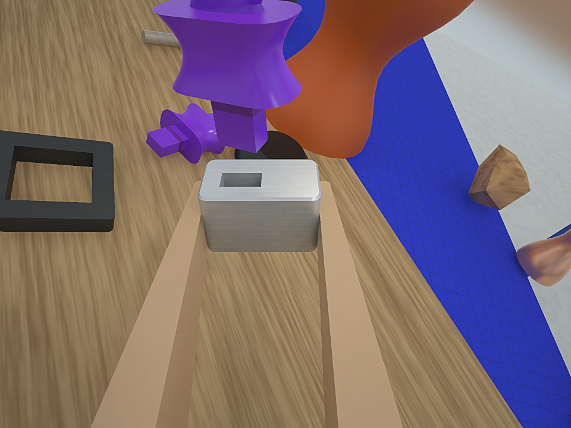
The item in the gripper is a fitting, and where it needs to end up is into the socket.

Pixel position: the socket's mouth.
[241, 179]
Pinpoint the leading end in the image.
[243, 142]
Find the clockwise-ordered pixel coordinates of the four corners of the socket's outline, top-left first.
[222, 172], [262, 172], [260, 186], [219, 186]
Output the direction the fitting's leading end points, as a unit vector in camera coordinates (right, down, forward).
[0.03, 0.73, 0.68]
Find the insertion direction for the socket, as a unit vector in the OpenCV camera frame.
[0.00, 0.75, 0.66]
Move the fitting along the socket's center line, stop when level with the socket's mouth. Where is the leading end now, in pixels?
[246, 177]
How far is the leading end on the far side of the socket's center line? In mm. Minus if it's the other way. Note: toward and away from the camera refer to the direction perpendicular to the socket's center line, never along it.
0.7
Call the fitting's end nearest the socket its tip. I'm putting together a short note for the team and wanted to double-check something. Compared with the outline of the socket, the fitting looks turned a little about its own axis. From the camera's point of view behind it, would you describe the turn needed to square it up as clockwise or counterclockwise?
Counterclockwise
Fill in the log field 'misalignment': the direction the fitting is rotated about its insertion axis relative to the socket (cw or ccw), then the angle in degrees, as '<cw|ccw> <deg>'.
cw 25
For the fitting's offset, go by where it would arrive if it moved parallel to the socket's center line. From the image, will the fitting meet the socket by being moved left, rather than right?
Yes
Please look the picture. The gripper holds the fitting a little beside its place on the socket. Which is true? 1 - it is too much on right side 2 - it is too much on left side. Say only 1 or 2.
1
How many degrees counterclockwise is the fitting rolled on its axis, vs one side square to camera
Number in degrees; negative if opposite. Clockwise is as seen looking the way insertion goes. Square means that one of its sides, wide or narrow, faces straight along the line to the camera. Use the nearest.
-34
